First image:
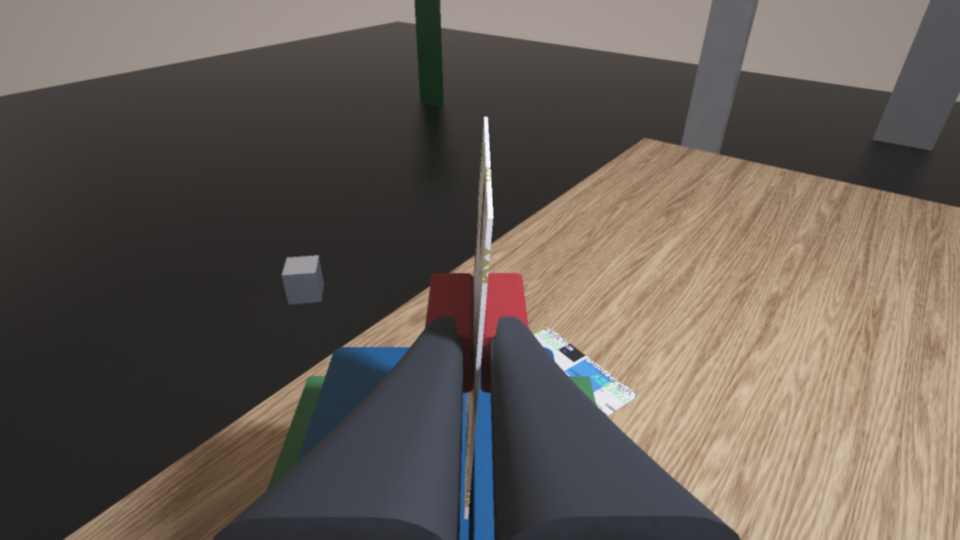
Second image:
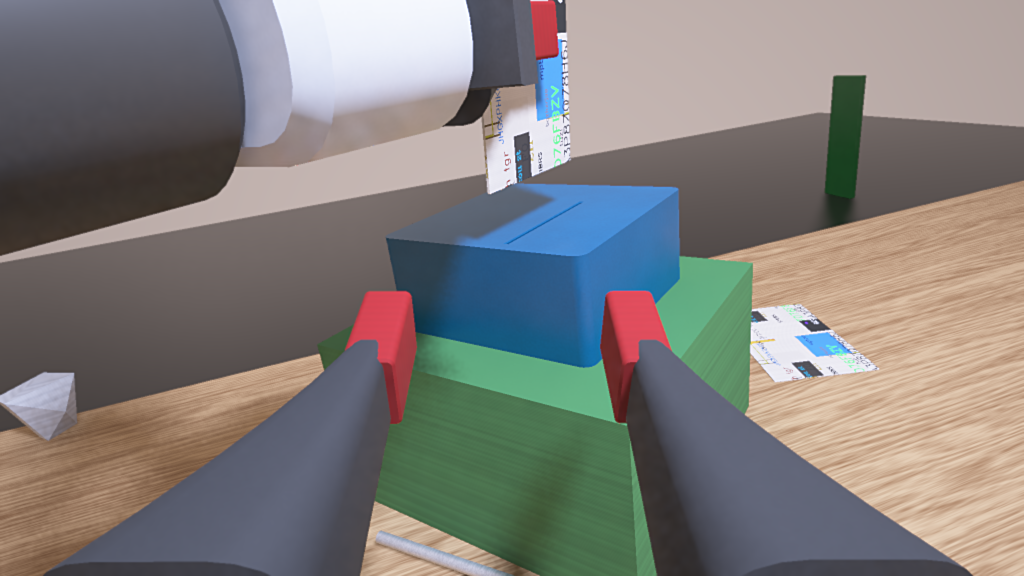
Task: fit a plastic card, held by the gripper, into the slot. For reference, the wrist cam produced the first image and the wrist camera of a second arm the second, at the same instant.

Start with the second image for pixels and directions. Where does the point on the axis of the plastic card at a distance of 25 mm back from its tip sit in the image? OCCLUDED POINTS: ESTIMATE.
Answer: [528, 103]
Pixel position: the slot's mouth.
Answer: [547, 220]
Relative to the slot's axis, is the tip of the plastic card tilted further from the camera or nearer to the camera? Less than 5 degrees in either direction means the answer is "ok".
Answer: ok
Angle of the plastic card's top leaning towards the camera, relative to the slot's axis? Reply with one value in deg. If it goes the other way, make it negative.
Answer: +2
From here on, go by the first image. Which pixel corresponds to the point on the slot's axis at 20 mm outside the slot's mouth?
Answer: [471, 417]
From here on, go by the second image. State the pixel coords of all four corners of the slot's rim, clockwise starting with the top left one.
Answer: [506, 242], [578, 202], [581, 202], [509, 242]
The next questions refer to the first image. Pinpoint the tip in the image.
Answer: [467, 434]
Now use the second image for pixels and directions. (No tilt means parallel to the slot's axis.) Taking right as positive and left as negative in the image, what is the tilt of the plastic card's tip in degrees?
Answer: -3°
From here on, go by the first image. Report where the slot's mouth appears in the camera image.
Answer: [471, 460]
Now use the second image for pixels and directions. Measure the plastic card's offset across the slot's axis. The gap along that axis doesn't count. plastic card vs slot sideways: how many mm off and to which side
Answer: 3 mm, left
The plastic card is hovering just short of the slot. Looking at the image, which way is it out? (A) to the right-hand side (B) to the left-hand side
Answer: B
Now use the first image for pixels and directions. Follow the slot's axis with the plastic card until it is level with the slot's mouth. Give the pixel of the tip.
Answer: [468, 473]
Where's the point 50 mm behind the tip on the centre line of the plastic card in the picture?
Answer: [477, 296]
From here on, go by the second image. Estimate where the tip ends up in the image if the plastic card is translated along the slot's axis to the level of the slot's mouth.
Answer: [538, 224]
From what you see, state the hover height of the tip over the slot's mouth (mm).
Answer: 18 mm
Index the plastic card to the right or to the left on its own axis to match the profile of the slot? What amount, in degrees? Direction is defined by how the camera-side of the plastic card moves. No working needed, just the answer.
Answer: 0 degrees
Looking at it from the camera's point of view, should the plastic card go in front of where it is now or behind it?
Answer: behind
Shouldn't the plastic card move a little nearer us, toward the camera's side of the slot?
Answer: No
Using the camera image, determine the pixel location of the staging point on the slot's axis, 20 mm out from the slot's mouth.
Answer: [541, 167]
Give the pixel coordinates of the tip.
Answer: [532, 175]
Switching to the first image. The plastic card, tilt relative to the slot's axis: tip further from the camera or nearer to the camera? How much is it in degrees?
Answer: 0 degrees
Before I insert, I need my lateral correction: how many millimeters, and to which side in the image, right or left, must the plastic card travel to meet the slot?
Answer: 1 mm, right
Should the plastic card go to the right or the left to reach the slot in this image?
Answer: The right
